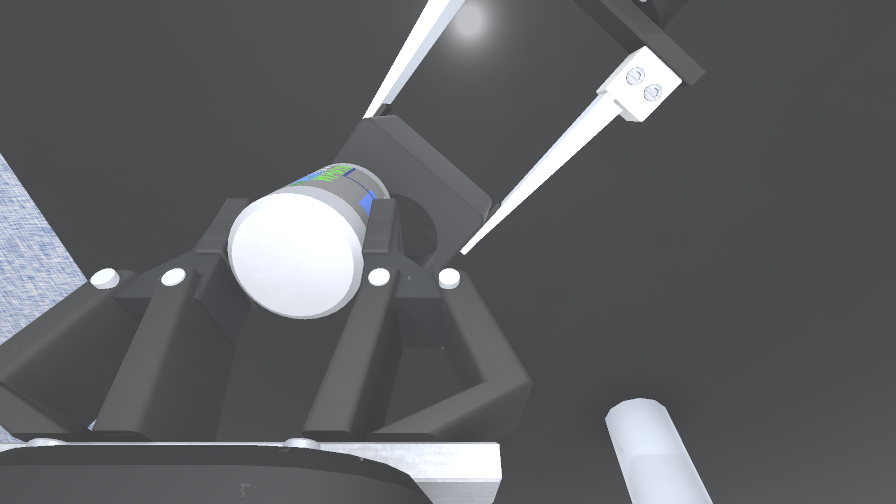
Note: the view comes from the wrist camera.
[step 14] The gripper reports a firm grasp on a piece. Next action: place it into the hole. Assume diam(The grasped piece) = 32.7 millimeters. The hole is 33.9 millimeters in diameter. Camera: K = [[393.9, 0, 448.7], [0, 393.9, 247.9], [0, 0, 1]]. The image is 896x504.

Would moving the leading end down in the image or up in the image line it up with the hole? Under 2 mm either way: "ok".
down

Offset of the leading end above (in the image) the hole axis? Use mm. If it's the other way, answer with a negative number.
12.2

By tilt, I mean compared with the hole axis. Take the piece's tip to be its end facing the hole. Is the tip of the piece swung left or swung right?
It's swung left.

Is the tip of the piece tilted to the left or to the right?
The tip is tilted to the left.

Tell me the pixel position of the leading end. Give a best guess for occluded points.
[348, 207]

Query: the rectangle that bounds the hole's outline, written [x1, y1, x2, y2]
[353, 193, 437, 277]

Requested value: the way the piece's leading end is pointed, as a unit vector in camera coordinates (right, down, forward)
[0.00, -0.34, 0.94]

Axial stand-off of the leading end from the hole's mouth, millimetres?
5.1 mm

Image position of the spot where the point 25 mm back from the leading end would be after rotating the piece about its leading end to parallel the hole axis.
[313, 227]

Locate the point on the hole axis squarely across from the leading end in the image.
[389, 241]

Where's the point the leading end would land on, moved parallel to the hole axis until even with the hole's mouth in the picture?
[354, 204]
